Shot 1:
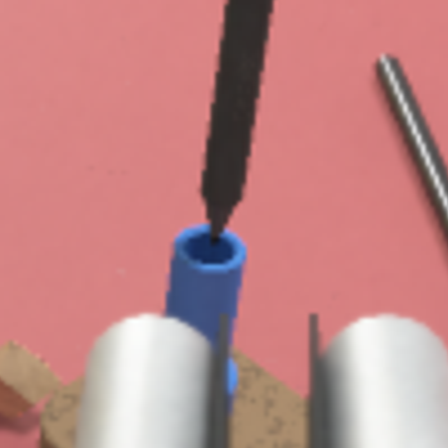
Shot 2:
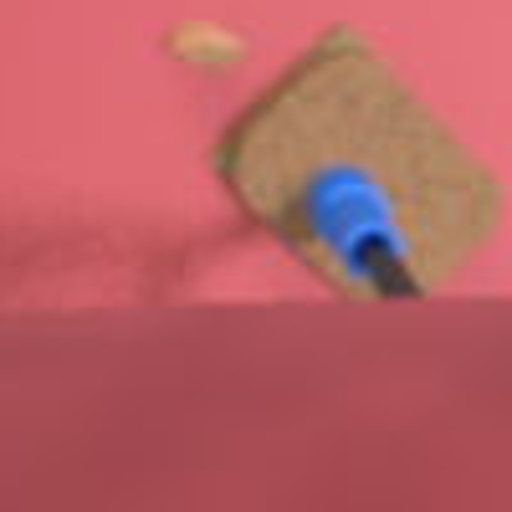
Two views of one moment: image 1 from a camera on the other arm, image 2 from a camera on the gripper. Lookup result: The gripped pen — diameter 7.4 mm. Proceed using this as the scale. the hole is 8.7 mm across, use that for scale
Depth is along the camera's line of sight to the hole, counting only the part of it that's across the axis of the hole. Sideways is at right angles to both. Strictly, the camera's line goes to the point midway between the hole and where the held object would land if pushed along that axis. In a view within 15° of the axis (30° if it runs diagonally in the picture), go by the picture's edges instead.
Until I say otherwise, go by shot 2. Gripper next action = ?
Shift the gripped pen 0.6 mm left. Then guide it straight in.
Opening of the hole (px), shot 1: (210, 246)
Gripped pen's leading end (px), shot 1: (214, 245)
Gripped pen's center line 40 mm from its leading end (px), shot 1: (243, 46)
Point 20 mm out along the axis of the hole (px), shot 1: (224, 150)
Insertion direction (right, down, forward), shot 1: [-0.13, 0.73, 0.67]
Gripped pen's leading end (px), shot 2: (376, 251)
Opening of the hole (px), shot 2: (372, 252)
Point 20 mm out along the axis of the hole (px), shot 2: (388, 280)
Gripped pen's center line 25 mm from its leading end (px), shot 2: (396, 287)
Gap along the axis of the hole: 0.2 mm
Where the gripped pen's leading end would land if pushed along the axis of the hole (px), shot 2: (375, 251)
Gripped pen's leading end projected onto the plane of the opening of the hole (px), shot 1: (213, 246)
